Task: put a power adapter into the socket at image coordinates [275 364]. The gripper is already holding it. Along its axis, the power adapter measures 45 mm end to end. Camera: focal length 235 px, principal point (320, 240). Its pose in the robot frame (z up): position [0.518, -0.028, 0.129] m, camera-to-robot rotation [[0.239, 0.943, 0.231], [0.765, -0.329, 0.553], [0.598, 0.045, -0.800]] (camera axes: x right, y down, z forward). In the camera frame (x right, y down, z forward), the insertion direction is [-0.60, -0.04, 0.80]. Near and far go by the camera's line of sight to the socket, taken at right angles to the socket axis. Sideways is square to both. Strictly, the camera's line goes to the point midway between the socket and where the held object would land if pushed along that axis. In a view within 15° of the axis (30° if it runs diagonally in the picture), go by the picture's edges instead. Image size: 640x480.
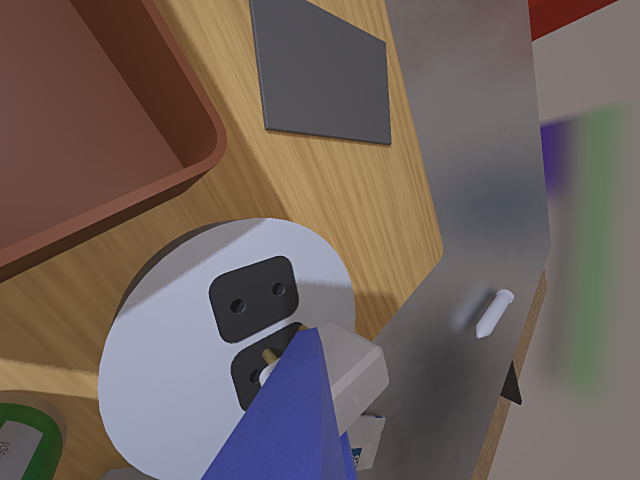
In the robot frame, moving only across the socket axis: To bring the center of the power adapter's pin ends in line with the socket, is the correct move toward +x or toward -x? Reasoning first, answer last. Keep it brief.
Move toward the bottom of the picture ≈ 9.9 mm, along [0.38, -0.92, 0.00]
Move away from the viewer ≈ 6.7 mm, along [0.92, 0.38, 0.00]
x: 9.9 × 0.38 + 6.7 × 0.92 = 9.9 mm
Final answer: +x

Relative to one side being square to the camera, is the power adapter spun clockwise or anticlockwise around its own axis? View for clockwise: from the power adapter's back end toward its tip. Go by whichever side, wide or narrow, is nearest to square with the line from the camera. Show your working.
Across its tip, its midline runs from (262, 355) to (305, 326)
Square to the camera, that would run from (266, 362) to (301, 320)
So it's rolled about 22° clockwise
Final answer: Clockwise

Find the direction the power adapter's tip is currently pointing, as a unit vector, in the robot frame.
[-0.02, 0.04, -1.00]

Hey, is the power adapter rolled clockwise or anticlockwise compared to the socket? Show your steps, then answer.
Across its tip, its midline runs from (262, 355) to (305, 326)
Matched to the socket, that would run from (261, 353) to (306, 329)
So it's rolled about 6° anticlockwise
Final answer: Anticlockwise

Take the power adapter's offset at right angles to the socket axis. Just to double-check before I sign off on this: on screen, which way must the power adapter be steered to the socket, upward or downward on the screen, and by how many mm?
Downward, 9.9 mm

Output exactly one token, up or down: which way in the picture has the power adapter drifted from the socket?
up

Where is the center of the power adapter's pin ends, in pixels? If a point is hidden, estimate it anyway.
(284, 340)

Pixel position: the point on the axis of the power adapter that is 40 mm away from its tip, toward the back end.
(341, 393)

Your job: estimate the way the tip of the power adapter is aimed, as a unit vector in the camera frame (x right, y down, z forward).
[-0.57, -0.07, 0.82]

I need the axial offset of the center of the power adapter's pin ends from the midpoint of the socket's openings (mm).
2.8 mm

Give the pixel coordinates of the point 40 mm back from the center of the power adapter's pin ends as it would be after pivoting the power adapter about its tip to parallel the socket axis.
(344, 388)

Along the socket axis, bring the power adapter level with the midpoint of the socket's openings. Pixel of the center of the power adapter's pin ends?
(282, 338)
